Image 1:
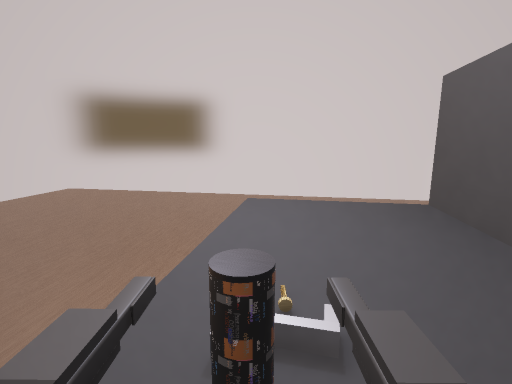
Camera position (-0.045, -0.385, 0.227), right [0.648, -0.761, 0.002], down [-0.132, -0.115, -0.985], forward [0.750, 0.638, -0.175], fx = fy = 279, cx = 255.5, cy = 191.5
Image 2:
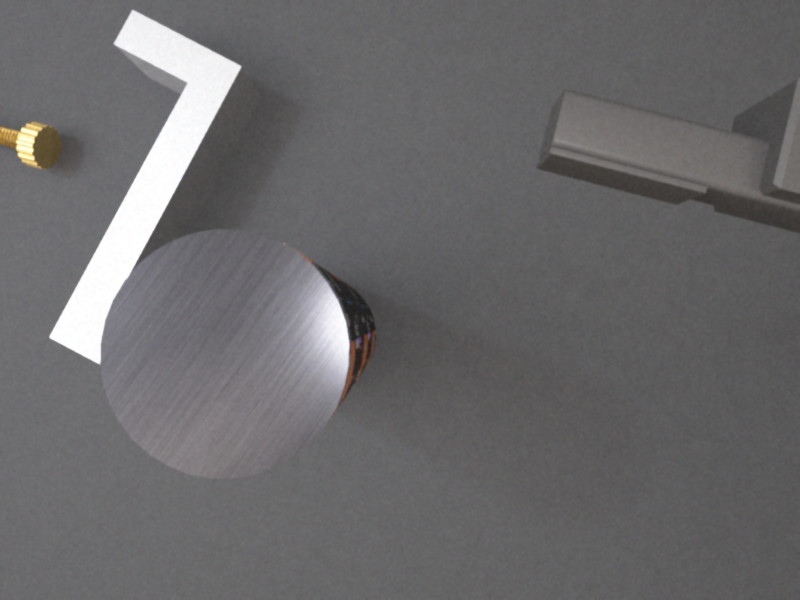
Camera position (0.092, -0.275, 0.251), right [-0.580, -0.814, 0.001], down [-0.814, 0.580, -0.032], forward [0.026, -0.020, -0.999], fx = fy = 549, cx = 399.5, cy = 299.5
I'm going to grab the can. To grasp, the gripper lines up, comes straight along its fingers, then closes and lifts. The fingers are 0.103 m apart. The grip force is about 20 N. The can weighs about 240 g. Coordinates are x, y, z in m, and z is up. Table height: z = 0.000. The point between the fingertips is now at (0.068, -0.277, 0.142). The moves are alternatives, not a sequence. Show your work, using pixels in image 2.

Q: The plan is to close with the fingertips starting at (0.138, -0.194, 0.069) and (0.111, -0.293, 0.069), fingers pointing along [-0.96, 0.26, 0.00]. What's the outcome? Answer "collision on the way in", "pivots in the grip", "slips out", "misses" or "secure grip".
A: Open fingertips: (119, 346) and (411, 240)
Their height above the table: 0.069 m
Way in: clear.
The fingers overlap it by 0.009 m from their tips.
They meet a corner or a slope.
That's too steep for friction to hold.
Answer: slips out

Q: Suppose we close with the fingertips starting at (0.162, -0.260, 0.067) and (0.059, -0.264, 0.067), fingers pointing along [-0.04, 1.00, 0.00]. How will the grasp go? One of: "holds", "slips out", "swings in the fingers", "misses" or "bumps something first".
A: Open fingertips: (243, 174) and (430, 417)
Their height above the table: 0.067 m
Way in: clear.
The fingers overlap it by 0.005 m from their tips.
They meet a corner or a slope.
That's too steep for friction to hold.
Answer: slips out

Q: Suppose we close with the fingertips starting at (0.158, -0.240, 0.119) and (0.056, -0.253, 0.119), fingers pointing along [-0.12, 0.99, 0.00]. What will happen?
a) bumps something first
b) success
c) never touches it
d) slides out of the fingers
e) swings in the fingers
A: Open fingertips: (124, 179) and (411, 497)
Their height above the table: 0.119 m
Way in: clear.
The fingers overlap it by 0.021 m from their tips.
Width at the pads: 0.050 m
Once gripped, the pads press on it about 15° from head-on.
Weight: about 240 g
Center of mass: (288, 340)
The pads can hold that.
Answer: b

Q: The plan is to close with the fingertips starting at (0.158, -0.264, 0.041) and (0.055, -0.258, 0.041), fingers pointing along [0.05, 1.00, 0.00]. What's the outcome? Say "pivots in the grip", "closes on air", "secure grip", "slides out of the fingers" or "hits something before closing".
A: Open fingertips: (275, 195) and (418, 422)
Their height above the table: 0.041 m
Way in: clear.
The fingers overlap it by 0.006 m from their tips.
They meet a corner or a slope.
That's too steep for friction to hold.
Answer: slides out of the fingers
